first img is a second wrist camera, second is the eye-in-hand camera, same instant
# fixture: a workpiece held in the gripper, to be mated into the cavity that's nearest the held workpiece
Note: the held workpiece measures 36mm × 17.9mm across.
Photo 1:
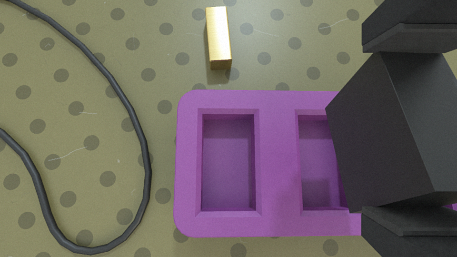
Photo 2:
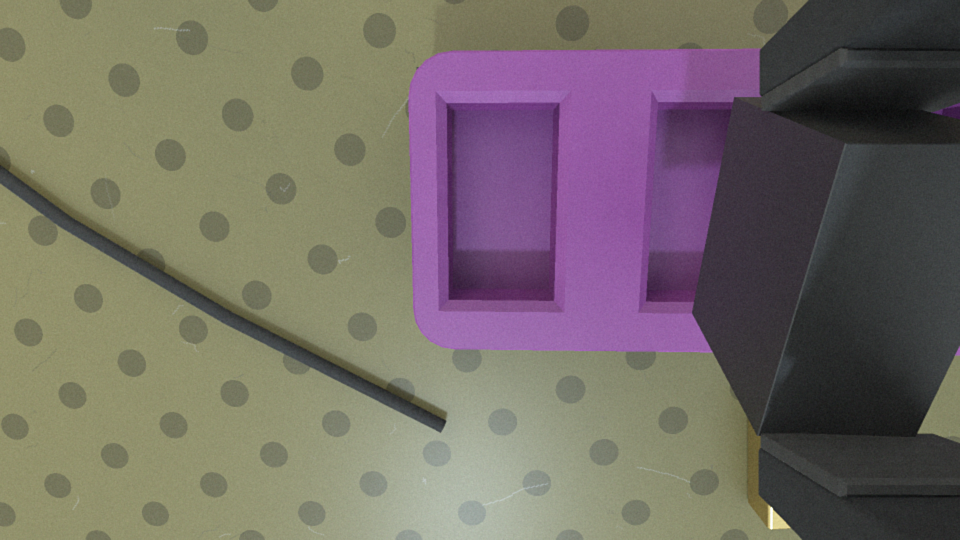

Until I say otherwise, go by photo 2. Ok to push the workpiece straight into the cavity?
No. Tilt the workpiece's tail end 17° up in the image, pivoting on its leading end. Then slide it straight in.
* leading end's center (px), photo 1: (361, 156)
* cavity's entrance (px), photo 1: (328, 160)
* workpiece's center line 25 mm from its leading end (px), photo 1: (423, 119)
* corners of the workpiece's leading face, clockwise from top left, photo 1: (324, 108), (371, 110), (405, 212), (349, 213)
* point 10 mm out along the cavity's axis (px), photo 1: (339, 159)
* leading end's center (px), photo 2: (769, 216)
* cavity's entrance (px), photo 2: (711, 206)
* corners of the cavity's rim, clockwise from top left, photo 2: (661, 100), (779, 100), (758, 304), (648, 303)
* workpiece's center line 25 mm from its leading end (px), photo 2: (859, 293)
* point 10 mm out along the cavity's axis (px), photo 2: (734, 209)
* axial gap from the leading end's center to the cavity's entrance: 23.3 mm
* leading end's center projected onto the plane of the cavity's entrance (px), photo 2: (708, 207)
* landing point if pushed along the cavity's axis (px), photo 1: (329, 160)
